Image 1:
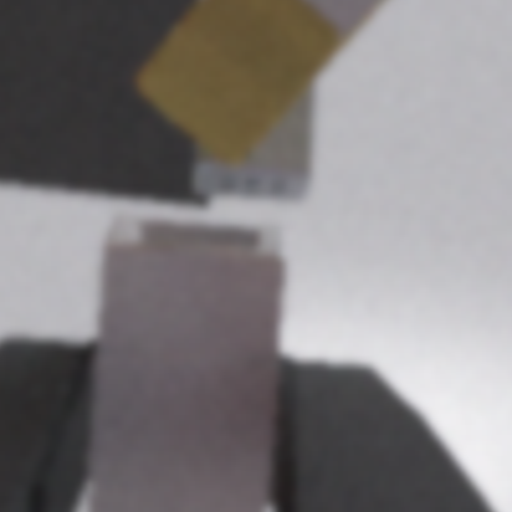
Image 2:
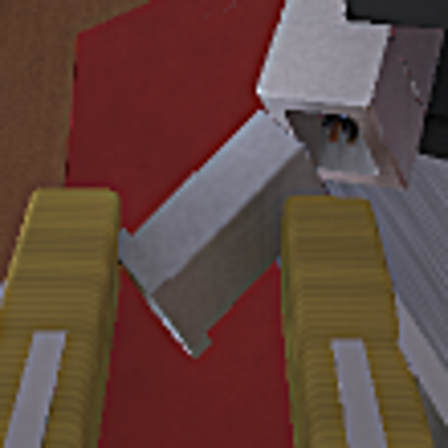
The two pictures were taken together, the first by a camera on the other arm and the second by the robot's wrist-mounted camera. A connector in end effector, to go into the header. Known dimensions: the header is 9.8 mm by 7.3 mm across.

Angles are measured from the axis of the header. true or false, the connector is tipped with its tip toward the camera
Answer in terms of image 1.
true
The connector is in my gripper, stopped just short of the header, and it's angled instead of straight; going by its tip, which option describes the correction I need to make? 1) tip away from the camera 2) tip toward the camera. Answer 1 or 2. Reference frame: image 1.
1
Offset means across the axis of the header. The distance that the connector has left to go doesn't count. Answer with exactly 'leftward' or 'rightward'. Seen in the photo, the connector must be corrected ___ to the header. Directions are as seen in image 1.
leftward
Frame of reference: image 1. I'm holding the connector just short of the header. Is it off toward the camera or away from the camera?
It's off away from the camera.
